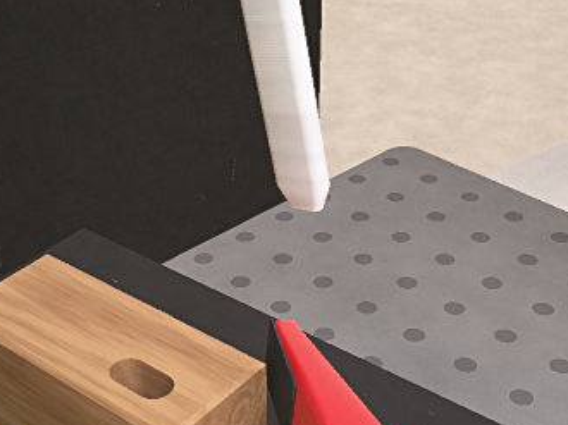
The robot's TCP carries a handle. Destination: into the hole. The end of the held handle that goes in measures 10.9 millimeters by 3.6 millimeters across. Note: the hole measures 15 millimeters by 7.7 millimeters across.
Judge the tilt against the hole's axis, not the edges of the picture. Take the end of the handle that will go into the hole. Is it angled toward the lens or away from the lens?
Toward the lens
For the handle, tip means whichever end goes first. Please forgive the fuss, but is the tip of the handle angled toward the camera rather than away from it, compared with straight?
Yes
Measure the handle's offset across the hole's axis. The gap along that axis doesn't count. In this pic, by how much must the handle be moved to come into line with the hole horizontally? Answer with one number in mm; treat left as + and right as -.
+31.9 mm
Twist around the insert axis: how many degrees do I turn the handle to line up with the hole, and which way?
7°, counterclockwise
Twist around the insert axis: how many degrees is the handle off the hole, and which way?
7°, clockwise
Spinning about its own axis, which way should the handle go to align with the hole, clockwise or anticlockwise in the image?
It should go anticlockwise.
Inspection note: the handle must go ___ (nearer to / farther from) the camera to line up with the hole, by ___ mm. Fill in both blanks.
Farther from, 2.8 mm
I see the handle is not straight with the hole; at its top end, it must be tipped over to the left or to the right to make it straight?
It must be tipped to the right.
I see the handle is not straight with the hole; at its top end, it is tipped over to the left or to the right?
It is tipped to the left.
